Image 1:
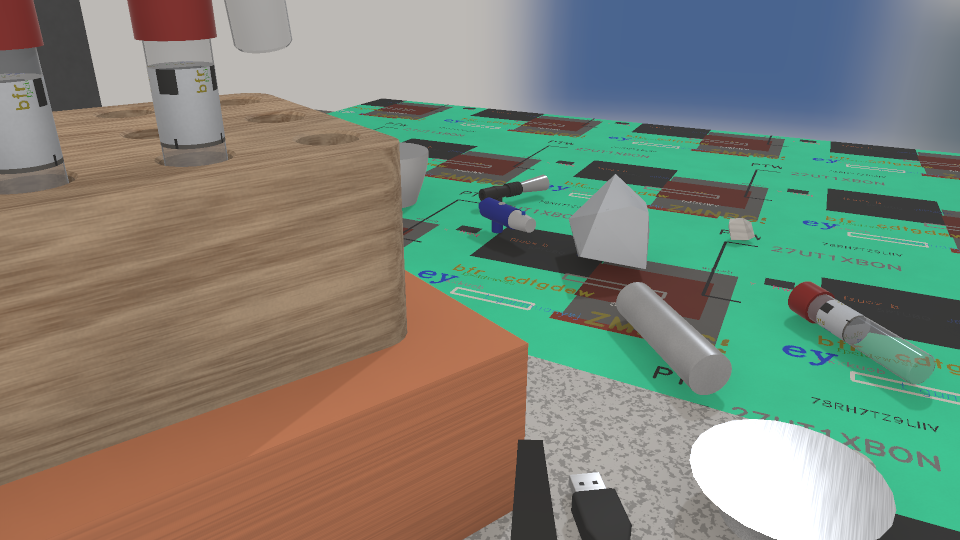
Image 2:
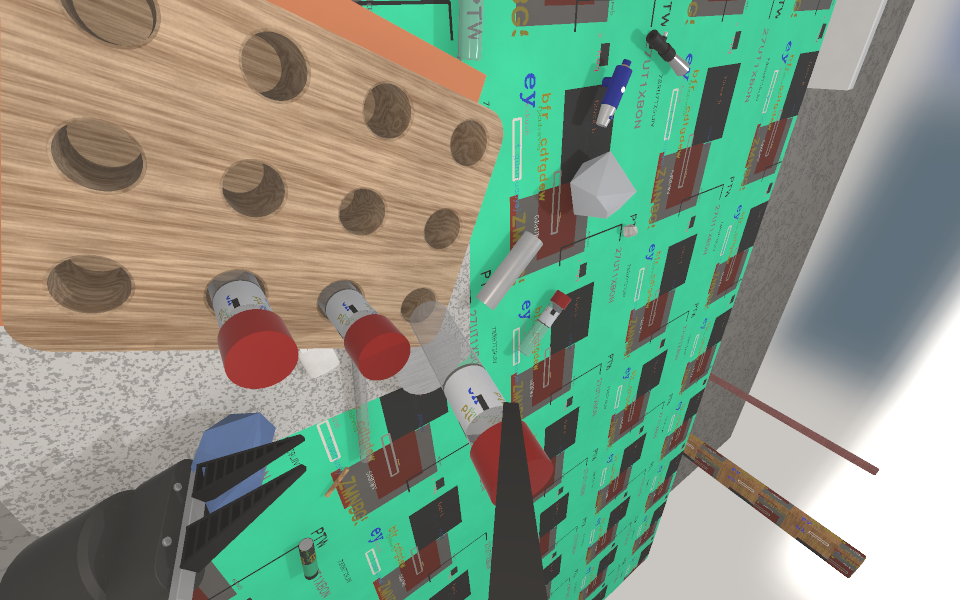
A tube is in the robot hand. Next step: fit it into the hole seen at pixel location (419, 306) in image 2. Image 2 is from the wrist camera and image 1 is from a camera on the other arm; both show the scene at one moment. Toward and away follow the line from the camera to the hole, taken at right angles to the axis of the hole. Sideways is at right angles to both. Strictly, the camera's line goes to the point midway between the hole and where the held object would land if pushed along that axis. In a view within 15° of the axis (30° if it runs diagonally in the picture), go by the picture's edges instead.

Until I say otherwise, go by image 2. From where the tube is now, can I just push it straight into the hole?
No. Tilt the tube's back end 11° up in the image and 2° away from the camera, pivoting on its tip. Move the tube 16.0 mm away from the camera. Then slide it straight in.
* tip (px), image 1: (264, 45)
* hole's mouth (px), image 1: (327, 137)
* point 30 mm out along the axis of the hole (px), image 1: (318, 36)
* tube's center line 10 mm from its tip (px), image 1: (257, 10)
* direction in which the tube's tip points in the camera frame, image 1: [0.02, 0.82, 0.58]
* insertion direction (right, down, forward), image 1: [-0.01, 0.92, 0.40]
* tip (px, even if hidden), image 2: (428, 316)
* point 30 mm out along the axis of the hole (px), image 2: (451, 335)
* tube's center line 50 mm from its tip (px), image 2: (475, 399)
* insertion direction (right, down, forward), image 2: [-0.57, -0.42, 0.70]
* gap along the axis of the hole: 27.7 mm
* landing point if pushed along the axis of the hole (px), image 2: (399, 289)
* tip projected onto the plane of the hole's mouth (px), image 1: (274, 138)
